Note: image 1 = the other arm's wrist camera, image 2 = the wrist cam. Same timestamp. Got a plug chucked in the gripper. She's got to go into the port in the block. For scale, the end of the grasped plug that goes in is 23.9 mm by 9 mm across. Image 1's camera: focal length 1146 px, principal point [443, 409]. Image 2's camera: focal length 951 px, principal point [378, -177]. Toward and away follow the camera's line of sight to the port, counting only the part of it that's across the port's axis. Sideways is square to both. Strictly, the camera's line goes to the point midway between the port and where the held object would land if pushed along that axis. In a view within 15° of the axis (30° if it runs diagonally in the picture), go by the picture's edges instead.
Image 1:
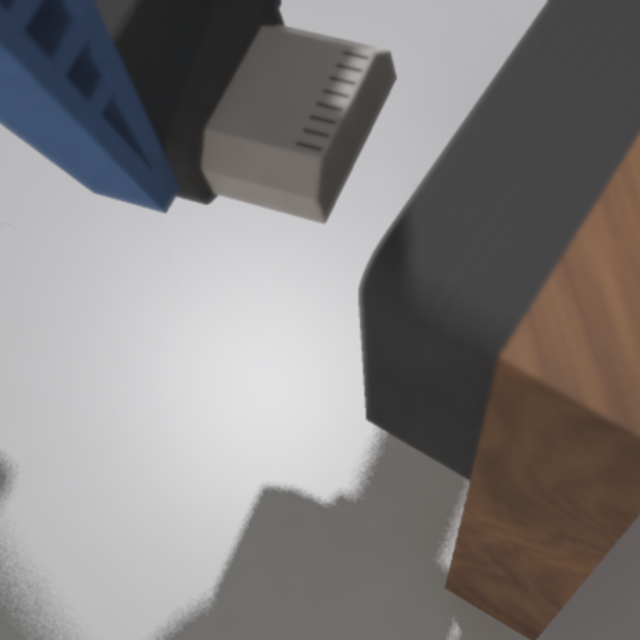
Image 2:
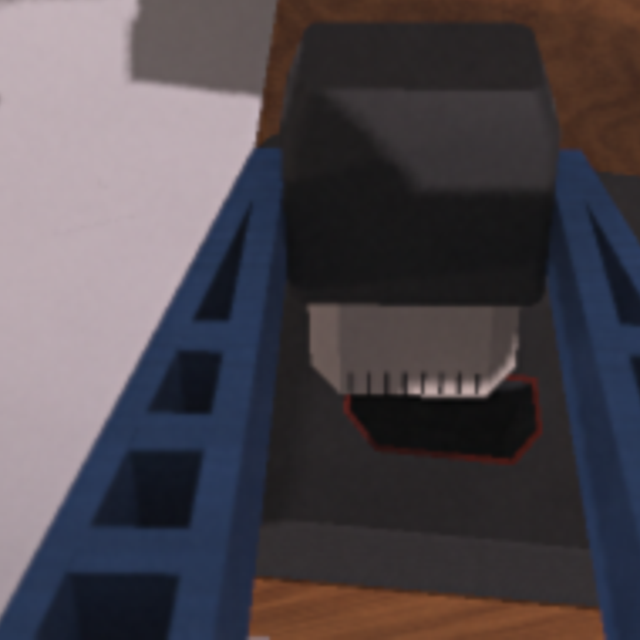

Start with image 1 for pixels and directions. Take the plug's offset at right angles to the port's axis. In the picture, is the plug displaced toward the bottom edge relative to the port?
Yes

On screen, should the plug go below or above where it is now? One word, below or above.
above

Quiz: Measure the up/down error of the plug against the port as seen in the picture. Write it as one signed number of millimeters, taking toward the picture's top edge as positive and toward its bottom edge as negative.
-5 mm

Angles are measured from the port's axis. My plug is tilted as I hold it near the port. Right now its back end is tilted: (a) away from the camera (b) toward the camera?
a

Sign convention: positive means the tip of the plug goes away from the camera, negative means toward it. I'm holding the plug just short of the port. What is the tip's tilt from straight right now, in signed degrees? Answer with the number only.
-5

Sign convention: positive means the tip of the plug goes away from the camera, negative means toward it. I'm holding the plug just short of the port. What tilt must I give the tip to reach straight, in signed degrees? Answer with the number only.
5

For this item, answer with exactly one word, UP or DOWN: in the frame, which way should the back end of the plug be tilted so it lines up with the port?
UP

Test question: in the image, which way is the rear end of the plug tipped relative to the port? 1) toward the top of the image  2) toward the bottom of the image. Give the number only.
2

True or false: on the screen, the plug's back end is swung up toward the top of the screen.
False

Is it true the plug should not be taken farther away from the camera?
No
